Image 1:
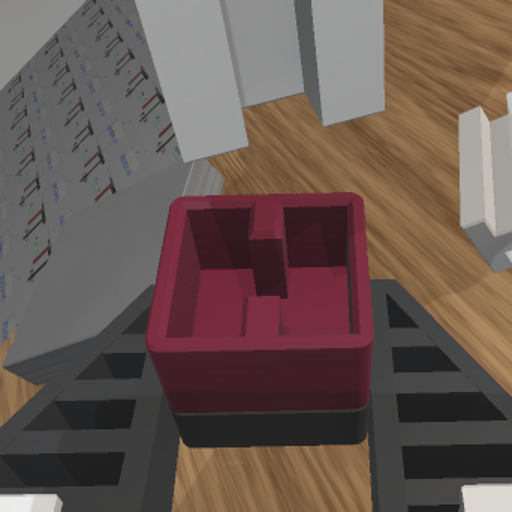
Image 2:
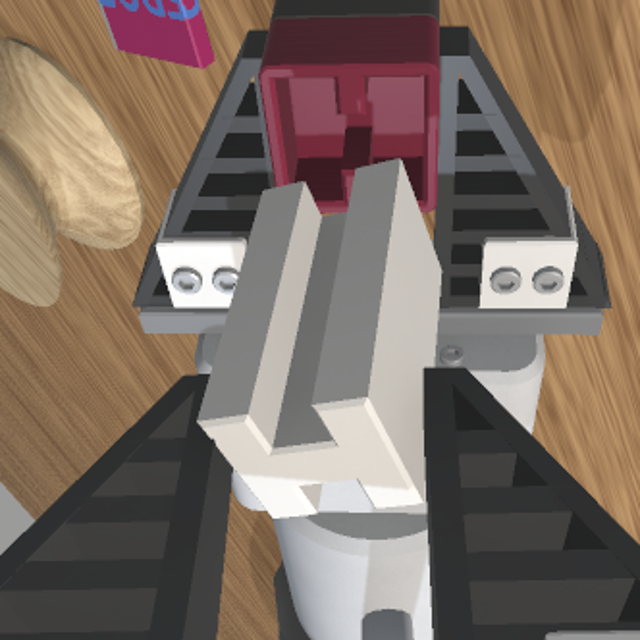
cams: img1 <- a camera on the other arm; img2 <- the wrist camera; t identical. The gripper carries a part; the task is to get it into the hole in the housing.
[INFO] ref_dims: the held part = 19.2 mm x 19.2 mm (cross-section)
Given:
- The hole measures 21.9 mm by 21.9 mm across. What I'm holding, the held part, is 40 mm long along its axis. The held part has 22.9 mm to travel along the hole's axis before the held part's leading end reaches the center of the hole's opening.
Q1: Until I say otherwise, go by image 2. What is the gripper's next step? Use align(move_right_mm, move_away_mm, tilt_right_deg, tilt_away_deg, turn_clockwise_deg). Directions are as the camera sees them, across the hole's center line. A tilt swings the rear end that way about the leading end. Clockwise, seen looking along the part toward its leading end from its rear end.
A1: align(-1.5, 2.7, 3, 0, 17)

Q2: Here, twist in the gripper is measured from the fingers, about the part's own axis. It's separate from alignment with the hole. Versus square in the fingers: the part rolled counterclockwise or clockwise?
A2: Counterclockwise
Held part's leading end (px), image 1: [261, 86]
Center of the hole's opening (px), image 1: [262, 262]
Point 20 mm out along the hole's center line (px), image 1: [244, 126]
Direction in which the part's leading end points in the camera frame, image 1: [0.08, 0.61, 0.79]
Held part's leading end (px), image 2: [355, 229]
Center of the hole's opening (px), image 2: [352, 146]
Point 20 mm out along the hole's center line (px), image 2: [344, 229]
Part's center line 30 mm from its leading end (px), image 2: [326, 397]
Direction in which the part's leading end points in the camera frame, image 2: [0.11, -0.79, 0.60]
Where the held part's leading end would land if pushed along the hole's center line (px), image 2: [364, 131]
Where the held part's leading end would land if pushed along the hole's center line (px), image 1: [278, 247]
